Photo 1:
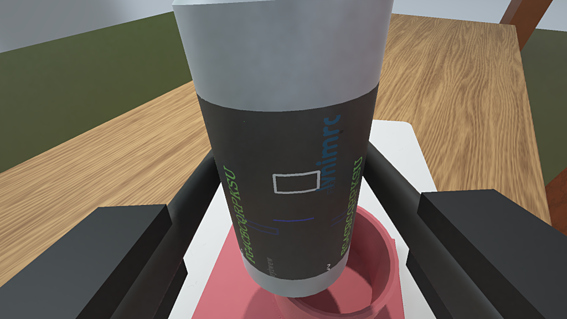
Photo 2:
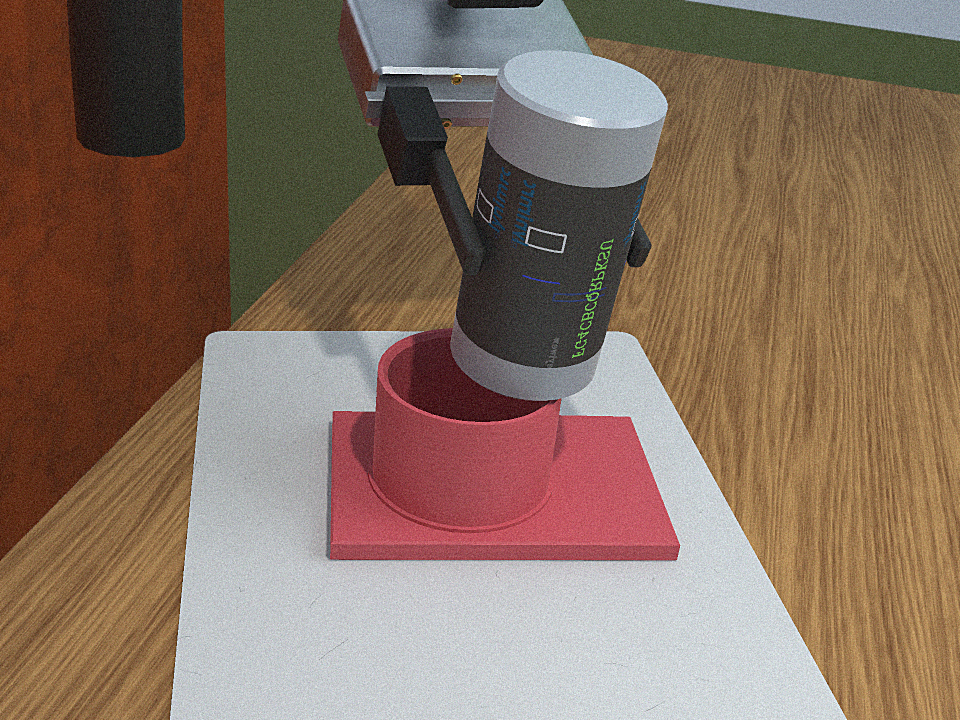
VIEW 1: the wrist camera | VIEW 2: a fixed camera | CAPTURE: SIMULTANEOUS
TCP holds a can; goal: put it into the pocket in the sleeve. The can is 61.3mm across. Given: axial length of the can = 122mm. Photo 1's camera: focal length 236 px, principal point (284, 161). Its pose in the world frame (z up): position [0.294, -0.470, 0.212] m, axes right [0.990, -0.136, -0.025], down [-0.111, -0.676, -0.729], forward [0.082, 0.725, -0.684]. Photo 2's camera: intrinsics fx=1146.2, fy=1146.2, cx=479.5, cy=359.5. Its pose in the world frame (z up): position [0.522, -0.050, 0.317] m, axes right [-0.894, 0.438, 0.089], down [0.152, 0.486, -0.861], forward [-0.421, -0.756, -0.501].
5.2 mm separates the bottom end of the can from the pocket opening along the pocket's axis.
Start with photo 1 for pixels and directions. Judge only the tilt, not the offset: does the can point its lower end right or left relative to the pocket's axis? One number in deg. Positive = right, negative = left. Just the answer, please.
+3
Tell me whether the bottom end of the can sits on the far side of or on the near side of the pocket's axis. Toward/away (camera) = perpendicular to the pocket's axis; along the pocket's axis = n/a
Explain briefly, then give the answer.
Photo 1: lower end at (294, 244), pocket at (331, 247)
Photo 2: lower end at (522, 357), pocket at (471, 373)
Let g be the gap along the axis, d the offset away from photo 1's camera, and s the offset to the right in photo 1
s ≈ -21.8 mm
In photo 1 it looks -4.6 mm out along the axis: 0.47 g + 0.87 d + 0.13 s = -4.6
In photo 2 it looks 8.8 mm out along the axis: 0.86 g - 0.5 d - 0.09 s = 8.8
Solving: g = 5.2 mm, d = -4.8 mm
Final answer: near side
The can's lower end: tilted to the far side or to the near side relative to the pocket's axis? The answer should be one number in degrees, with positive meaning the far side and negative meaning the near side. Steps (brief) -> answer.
Lower end at (294, 244)
50 mm back along its center line: (291, 179)
If it were straight, that would be at (294, 189)
The difference has a component of 10.1 px to the far side
At about 1.68 px/mm, that's 10.1 / 1.68 = 6.0 mm
Its upper end leans asin(6.0 / 50) = 7° that way, so its lower end points to the near side
Final answer: -7
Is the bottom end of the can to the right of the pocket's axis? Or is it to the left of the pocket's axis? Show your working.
Lower end at (294, 244), pocket at (331, 247)
Gap along the axis ≈ 5.2 mm
Pushed straight in, it lands at (294, 248)
Its miss has a component of 36.6 px left
Scale that way ≈ 1.68 px/mm
Offset = 36.6 / 1.68 = 21.8 mm
Final answer: left
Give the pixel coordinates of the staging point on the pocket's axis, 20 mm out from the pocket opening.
(335, 229)
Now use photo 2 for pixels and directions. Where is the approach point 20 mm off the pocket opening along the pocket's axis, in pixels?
(475, 330)
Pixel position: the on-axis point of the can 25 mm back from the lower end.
(533, 307)
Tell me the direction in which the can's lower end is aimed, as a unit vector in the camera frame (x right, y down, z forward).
[-0.16, 0.79, 0.59]
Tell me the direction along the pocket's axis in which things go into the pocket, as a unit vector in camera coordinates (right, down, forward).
[-0.09, 0.86, 0.50]
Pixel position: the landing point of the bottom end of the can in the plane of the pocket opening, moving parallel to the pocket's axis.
(521, 367)
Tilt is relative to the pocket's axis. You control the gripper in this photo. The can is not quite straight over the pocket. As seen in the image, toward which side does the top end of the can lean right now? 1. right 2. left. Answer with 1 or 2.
1
